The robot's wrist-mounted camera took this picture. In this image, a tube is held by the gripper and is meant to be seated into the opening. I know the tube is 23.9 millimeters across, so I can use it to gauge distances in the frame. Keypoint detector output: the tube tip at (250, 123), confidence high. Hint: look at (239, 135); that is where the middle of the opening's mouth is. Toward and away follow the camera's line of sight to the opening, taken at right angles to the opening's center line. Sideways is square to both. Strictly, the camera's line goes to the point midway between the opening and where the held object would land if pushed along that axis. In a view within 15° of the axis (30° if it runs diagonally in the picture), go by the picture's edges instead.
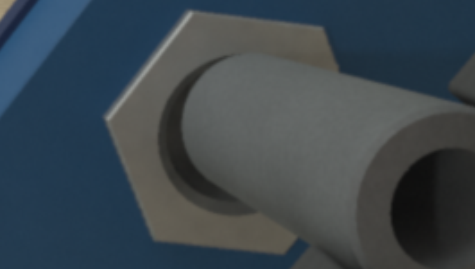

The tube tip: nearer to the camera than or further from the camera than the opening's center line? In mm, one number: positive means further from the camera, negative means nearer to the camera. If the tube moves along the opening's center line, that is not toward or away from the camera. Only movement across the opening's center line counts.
+0.1
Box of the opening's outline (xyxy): [169, 65, 308, 204]

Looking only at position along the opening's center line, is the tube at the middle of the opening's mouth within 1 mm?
Yes
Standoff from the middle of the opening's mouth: 0.8 mm
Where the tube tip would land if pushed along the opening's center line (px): (248, 122)
